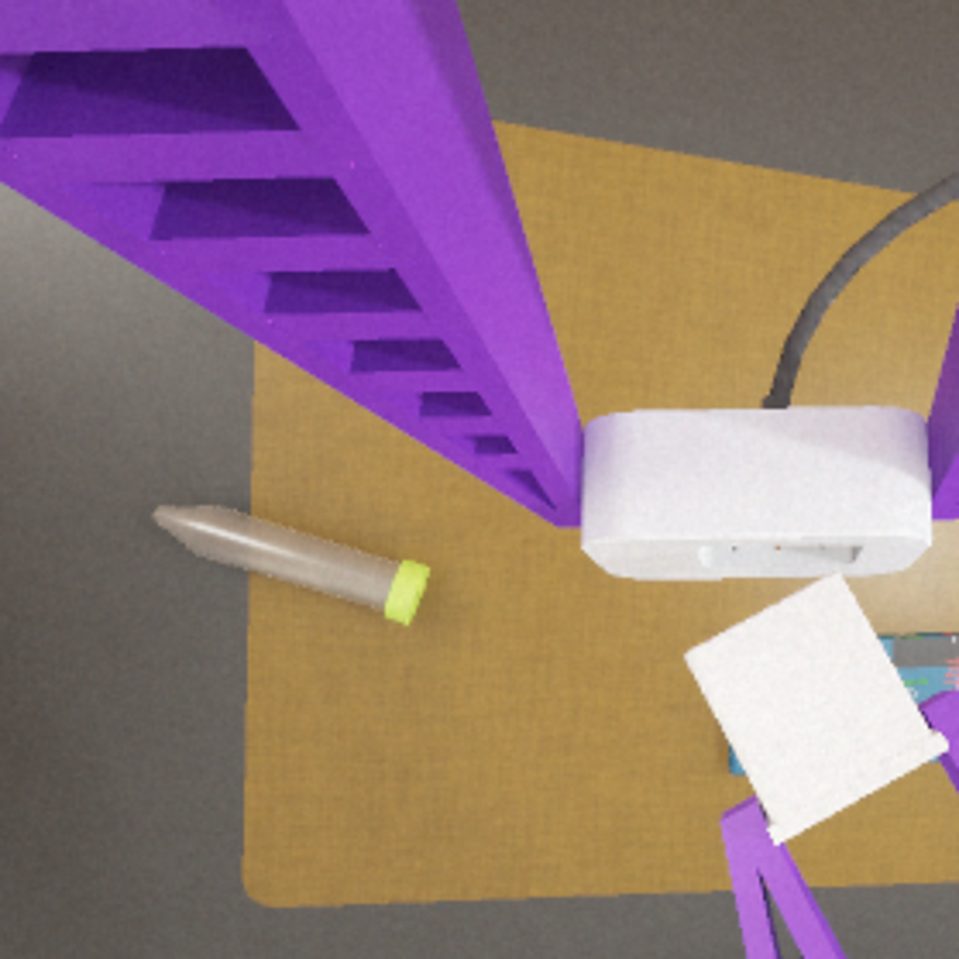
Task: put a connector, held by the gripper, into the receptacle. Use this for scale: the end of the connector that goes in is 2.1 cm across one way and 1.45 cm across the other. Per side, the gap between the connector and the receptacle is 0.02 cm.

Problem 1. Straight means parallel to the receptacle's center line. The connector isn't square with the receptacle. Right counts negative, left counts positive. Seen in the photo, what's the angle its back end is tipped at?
-28°

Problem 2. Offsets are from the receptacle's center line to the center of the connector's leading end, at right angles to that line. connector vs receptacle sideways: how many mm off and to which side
2.4 mm, left
